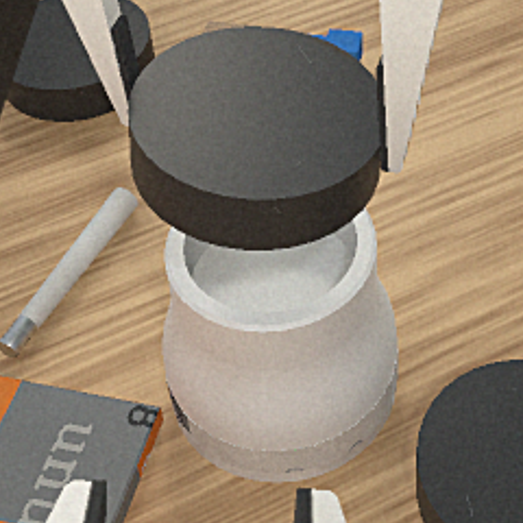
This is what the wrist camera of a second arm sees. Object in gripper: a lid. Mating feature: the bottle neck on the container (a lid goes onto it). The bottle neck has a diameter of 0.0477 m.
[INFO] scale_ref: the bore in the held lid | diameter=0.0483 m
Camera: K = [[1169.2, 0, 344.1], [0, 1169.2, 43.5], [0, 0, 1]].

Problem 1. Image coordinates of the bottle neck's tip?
(270, 241)
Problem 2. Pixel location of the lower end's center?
(256, 156)
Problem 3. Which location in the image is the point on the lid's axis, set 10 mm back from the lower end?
(258, 120)
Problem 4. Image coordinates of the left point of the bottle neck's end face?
(168, 253)
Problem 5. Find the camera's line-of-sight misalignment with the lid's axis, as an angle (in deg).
46
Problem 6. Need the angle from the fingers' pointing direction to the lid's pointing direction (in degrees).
8
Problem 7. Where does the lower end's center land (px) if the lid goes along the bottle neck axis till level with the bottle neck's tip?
(267, 257)
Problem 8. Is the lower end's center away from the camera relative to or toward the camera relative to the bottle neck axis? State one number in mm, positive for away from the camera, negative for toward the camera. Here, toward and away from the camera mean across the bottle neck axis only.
-5
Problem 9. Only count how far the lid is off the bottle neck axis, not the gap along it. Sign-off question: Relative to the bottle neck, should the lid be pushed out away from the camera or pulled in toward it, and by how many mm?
Out away from the camera, 5 mm
